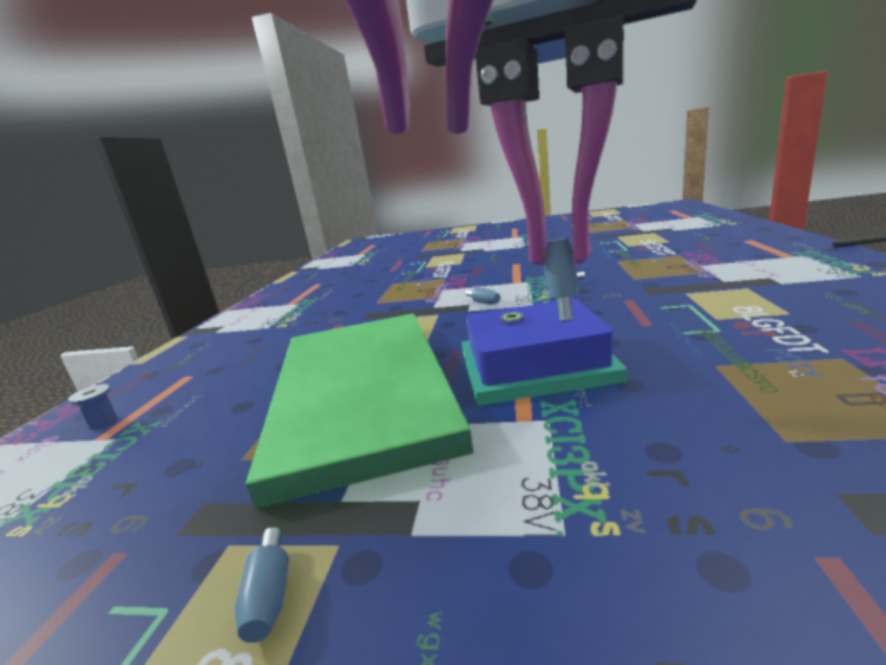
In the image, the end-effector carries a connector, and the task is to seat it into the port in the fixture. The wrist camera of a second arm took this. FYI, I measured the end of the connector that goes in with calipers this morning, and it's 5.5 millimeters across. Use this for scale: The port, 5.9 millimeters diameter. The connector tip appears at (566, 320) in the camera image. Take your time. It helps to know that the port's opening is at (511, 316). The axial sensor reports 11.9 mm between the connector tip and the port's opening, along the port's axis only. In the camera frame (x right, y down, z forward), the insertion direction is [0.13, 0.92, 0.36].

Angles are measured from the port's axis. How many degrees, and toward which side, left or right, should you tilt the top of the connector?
3 degrees, right
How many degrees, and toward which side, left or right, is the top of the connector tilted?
3 degrees, left
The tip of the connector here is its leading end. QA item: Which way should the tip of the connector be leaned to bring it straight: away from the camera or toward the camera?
The tip should be leaned 9° away from the camera.
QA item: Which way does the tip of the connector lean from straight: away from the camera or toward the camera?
The tip leans 9° toward the camera.
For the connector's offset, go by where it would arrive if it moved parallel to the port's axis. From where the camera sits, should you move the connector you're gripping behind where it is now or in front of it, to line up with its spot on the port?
Behind
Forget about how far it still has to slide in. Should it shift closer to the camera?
No
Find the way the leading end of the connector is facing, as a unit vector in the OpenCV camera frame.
[0.16, 0.97, 0.20]
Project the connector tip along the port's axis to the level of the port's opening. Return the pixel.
(567, 347)
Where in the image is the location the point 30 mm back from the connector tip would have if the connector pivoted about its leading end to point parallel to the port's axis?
(563, 248)
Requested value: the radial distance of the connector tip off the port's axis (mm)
49 mm
